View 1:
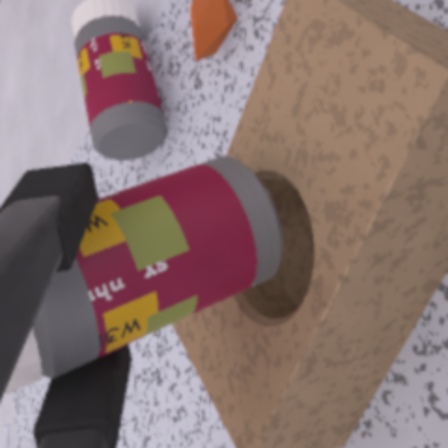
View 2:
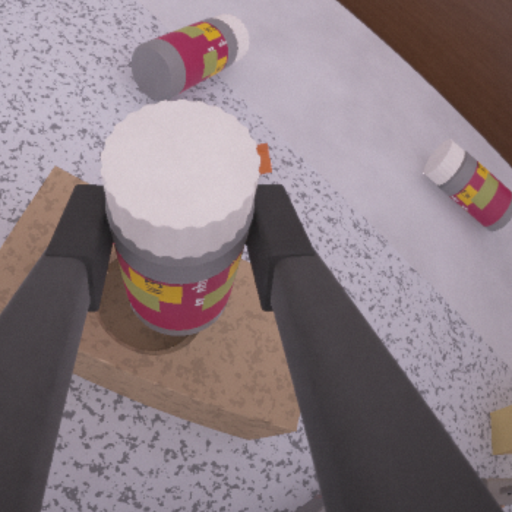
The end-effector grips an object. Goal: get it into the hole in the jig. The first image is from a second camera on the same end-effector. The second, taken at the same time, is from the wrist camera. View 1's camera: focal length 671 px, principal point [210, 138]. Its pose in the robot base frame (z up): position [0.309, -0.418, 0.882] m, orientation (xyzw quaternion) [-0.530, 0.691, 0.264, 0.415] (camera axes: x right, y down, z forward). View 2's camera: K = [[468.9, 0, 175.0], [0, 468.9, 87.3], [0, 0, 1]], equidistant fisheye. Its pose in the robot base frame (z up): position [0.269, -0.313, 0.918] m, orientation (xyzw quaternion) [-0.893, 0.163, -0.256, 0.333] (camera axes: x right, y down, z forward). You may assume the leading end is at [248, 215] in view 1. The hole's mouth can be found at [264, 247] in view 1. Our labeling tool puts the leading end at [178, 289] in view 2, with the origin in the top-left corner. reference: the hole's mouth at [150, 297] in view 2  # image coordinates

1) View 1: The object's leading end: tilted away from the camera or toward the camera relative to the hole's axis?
toward

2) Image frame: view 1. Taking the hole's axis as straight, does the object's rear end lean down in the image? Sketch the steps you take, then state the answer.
Leading end at [248, 215]
30 mm back along its center line: [133, 261]
If it were straight, that would be at [131, 213]
The difference has a component of 48.2 px down in the image
At about 4.74 px/mm, that's 48.2 / 4.74 = 10.2 mm
Its rear end leans asin(10.2 / 30) = 20° that way, so its leading end points up in the image
Answer: yes

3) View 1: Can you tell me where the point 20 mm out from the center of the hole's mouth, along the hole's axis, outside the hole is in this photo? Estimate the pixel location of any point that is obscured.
[191, 248]

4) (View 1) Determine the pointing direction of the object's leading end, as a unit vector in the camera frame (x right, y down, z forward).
[0.85, -0.28, 0.45]

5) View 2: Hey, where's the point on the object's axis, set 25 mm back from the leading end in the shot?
[179, 256]

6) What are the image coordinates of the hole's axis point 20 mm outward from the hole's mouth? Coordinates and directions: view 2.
[173, 274]

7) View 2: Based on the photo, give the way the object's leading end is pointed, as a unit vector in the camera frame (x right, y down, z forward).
[0.00, 0.71, 0.71]

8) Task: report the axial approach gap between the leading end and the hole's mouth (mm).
4.8

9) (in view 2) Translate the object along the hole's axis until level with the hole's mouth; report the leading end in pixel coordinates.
[173, 295]

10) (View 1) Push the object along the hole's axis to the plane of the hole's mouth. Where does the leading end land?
[265, 215]
